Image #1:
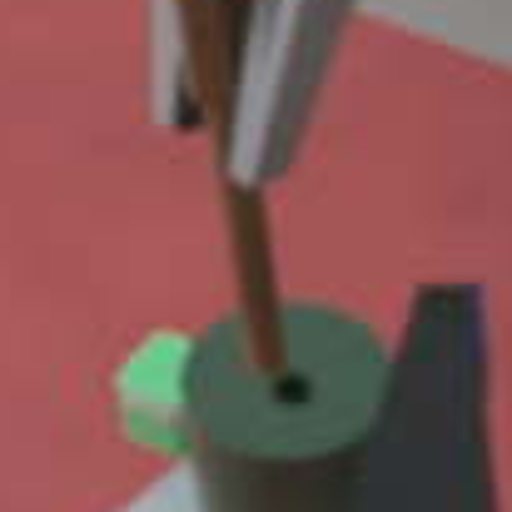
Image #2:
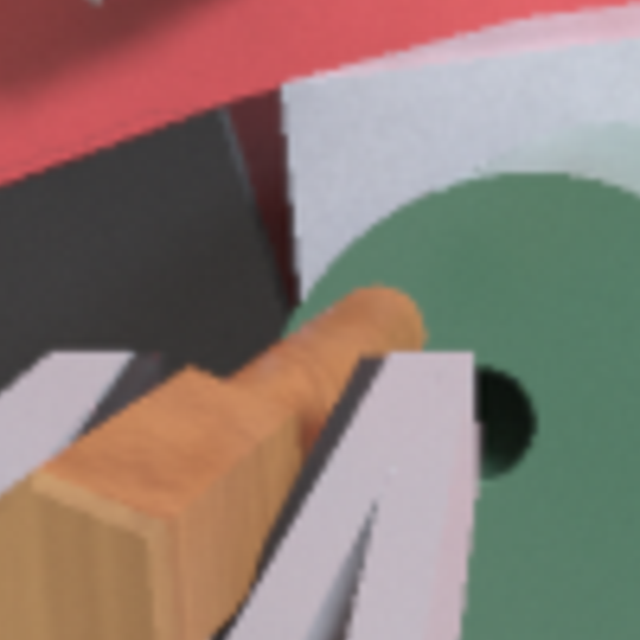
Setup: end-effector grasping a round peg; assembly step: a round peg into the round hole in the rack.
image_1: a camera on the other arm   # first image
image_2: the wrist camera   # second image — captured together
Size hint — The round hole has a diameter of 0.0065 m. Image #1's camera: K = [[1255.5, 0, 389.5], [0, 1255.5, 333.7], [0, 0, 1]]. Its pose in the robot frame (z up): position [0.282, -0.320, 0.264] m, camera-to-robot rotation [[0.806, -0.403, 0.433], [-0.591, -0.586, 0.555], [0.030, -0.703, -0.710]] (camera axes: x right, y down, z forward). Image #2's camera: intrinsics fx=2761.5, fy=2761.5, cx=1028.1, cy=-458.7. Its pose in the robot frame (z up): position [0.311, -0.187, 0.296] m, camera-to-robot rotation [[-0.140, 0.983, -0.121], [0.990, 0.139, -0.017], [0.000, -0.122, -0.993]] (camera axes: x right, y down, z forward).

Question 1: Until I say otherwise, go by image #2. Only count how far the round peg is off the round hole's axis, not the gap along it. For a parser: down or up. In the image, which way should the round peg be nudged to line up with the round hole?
down
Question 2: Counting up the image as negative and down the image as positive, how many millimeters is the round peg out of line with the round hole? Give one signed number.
-7 mm
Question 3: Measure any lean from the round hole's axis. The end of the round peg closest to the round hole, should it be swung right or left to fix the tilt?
It should be swung right.
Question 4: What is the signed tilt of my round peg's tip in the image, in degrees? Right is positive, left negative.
-4°
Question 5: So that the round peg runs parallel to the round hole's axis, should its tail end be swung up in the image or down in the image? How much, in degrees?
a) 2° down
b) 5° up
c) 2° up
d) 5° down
a
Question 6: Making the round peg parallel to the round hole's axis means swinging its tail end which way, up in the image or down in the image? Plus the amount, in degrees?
down, 2°
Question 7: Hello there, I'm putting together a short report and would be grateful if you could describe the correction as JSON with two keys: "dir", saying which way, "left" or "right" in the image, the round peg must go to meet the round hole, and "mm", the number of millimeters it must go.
{"dir": "right", "mm": 3}
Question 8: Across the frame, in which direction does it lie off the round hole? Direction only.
left
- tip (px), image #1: (268, 365)
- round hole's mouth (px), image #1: (294, 388)
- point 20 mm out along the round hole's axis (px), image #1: (290, 288)
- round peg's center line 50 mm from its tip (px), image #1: (216, 33)
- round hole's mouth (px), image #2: (478, 425)
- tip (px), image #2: (374, 336)
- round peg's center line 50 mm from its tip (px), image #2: (159, 519)
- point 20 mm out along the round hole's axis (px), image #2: (401, 501)
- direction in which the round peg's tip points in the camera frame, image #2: [-0.08, 0.15, 0.99]
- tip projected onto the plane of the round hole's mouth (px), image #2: (425, 301)
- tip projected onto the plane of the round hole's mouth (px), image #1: (271, 426)
